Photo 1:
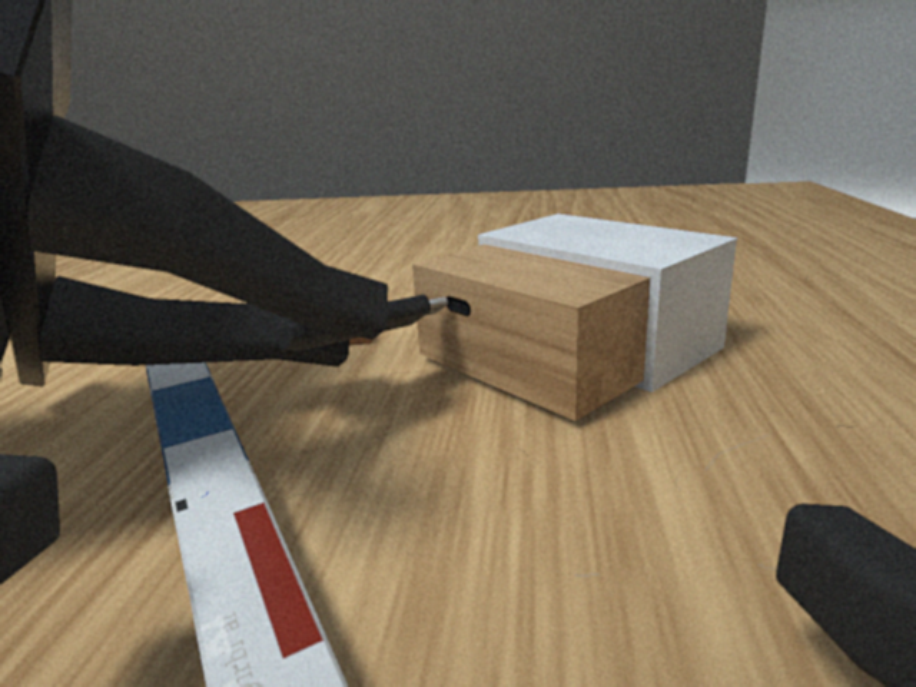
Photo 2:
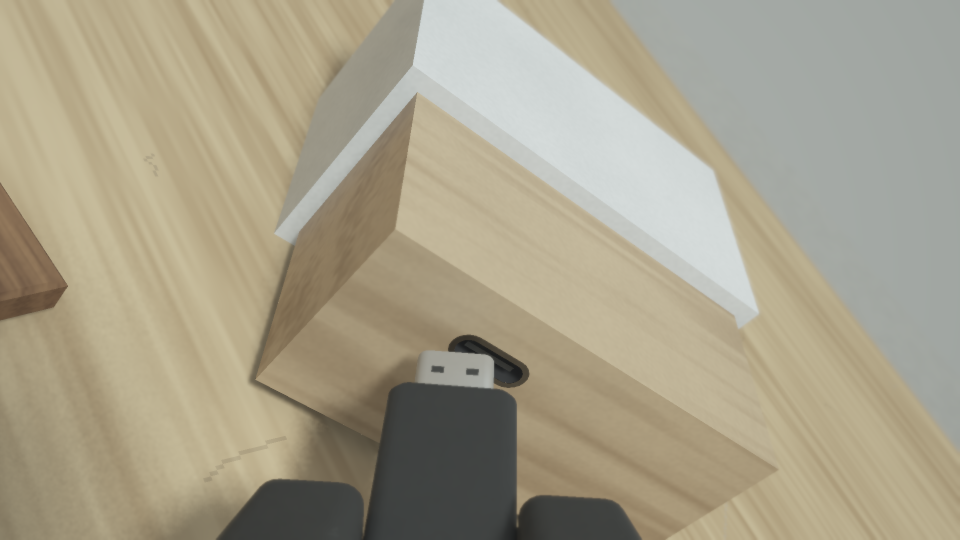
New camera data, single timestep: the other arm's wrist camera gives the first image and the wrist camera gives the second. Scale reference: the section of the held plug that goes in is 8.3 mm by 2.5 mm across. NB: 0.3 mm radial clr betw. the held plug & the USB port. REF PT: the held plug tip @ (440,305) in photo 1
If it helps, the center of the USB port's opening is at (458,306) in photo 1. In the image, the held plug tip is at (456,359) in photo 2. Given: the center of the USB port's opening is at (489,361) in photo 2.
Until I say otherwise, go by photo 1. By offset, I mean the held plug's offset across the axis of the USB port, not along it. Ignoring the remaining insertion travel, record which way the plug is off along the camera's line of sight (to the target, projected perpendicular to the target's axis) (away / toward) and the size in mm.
Away, 4.1 mm

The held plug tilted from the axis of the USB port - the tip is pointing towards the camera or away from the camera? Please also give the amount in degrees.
Towards, 2°

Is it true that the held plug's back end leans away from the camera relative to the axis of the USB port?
Yes
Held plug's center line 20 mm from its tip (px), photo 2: (444,499)
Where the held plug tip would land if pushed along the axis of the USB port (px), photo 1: (447,303)
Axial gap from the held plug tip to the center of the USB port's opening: 2.5 mm
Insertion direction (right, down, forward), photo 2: [0.02, -0.63, 0.78]

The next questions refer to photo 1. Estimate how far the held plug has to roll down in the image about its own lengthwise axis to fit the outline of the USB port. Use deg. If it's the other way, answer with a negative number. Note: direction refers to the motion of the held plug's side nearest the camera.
35

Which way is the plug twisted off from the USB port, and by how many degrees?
Counterclockwise, 35°

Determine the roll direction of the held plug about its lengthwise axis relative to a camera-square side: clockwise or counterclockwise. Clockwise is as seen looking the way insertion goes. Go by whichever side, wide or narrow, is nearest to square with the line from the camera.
Counterclockwise

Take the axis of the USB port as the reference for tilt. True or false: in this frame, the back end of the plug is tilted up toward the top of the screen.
True
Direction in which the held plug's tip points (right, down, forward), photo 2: [0.03, -0.55, 0.84]
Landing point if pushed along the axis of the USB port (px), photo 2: (457,344)

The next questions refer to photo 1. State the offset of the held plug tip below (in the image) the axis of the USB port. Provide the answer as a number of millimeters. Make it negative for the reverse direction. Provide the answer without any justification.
-1.7

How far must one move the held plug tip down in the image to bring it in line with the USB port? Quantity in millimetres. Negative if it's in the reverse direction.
1.7
